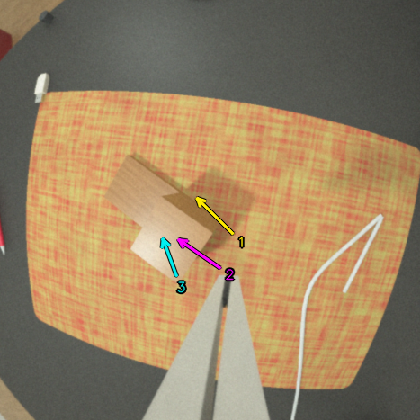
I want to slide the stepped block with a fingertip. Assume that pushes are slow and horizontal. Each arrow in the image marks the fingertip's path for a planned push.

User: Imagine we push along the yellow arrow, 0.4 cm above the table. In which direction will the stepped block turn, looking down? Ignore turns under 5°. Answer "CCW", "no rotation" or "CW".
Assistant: CCW
